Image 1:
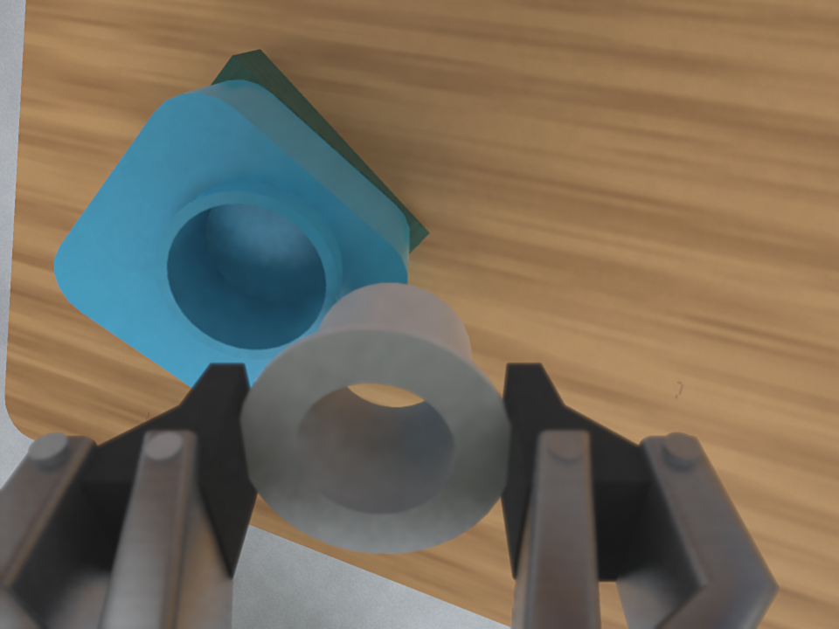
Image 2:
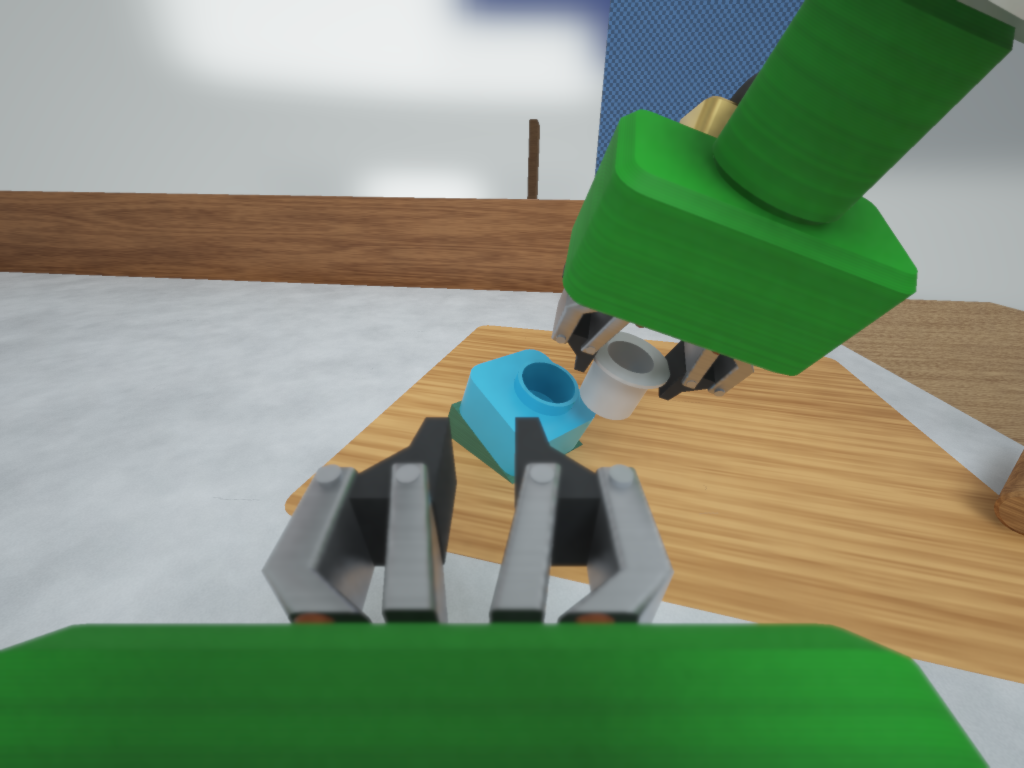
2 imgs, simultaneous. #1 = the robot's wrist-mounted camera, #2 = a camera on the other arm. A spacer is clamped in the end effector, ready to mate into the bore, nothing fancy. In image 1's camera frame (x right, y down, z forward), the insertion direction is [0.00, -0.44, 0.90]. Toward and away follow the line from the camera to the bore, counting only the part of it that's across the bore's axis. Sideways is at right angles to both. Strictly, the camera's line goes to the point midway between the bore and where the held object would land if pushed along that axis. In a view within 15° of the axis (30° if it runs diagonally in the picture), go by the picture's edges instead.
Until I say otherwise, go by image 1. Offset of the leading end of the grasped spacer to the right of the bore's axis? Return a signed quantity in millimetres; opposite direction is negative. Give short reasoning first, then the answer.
Leading end at (393, 355), bore at (247, 280)
Gap along the axis ≈ 11.6 mm
Pushed straight in, it lands at (395, 329)
Its miss has a component of 155.7 px to the right
Scale that way ≈ 4.6 px/mm
Offset = 155.7 / 4.6 = 33.8 mm
Answer: +33.8
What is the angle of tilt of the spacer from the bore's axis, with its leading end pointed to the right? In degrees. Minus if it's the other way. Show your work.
Leading end at (393, 355)
30 mm back along its center line: (376, 444)
If it were straight, that would be at (385, 447)
The difference has a component of 9.5 px to the left
At about 6.11 px/mm, that's 9.5 / 6.11 = 1.6 mm
Its tail end leans asin(1.6 / 30) = 3° that way, so its leading end points to the right
Answer: +3
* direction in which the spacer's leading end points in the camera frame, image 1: [0.05, -0.42, 0.91]
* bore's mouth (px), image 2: (548, 381)
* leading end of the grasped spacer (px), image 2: (606, 398)
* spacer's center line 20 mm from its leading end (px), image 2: (621, 373)
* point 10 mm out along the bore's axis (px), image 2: (554, 370)
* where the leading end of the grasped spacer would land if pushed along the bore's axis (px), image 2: (597, 411)
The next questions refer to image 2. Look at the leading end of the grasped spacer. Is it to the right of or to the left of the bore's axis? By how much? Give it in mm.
33.8 mm right
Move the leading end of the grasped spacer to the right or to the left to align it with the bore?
left
